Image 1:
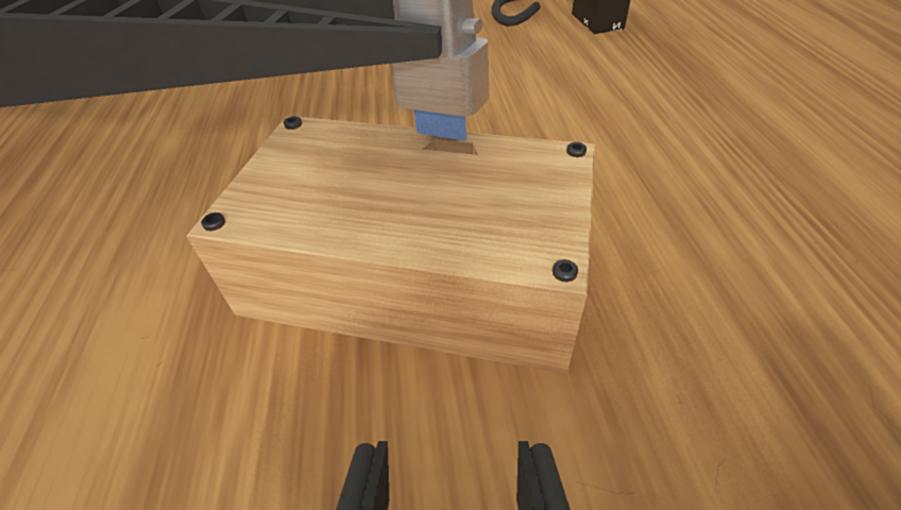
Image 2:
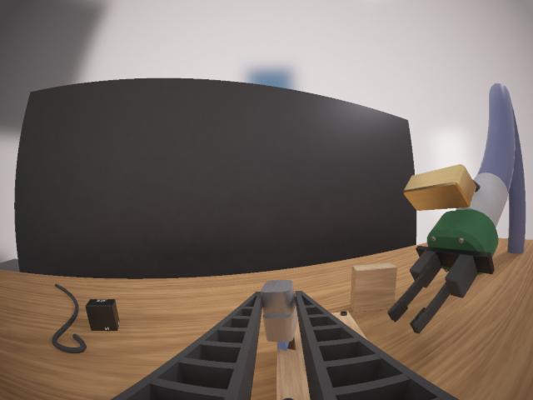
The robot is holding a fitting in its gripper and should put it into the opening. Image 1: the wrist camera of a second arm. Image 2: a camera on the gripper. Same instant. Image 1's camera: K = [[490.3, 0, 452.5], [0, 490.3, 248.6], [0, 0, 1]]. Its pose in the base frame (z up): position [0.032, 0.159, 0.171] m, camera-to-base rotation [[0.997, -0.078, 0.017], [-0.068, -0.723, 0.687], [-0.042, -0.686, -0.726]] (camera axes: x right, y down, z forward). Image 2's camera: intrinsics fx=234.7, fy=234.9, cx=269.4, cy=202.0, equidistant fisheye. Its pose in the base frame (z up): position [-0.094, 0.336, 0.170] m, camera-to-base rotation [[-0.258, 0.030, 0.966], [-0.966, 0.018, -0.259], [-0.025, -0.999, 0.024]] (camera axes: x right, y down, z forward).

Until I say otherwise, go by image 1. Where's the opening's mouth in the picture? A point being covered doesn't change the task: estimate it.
(451, 146)
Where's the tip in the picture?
(445, 133)
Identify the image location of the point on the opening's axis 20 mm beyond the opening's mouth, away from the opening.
(448, 88)
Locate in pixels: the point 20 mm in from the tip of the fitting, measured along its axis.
(439, 71)
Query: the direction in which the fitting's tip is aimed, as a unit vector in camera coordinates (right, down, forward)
[0.07, 0.76, 0.65]
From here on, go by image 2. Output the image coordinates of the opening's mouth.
(290, 343)
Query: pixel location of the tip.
(284, 343)
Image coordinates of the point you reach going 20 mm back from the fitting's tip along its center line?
(281, 318)
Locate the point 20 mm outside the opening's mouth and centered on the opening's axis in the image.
(290, 317)
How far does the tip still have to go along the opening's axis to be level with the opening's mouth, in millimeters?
2 mm
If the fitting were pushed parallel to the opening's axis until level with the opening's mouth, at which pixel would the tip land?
(284, 345)
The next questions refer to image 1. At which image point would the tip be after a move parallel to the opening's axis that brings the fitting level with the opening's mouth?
(445, 138)
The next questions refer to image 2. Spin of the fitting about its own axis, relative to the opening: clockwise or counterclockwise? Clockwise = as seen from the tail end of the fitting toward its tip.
Clockwise
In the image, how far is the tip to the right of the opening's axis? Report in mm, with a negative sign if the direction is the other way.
-4
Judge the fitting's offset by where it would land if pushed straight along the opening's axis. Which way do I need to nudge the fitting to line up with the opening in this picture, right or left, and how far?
Right, 4 mm
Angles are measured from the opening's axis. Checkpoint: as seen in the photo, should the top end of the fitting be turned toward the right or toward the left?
right
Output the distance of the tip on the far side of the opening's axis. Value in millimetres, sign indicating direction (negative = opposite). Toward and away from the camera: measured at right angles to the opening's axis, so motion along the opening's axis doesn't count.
-3
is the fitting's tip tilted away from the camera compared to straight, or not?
yes
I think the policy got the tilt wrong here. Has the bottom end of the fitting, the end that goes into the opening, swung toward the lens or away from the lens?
away
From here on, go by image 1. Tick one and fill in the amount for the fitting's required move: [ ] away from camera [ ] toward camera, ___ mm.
Toward camera, 5 mm
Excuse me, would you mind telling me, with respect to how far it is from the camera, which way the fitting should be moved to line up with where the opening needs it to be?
Nearer the camera
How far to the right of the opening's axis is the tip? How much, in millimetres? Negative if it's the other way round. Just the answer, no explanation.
-2
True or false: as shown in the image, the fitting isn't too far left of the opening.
False
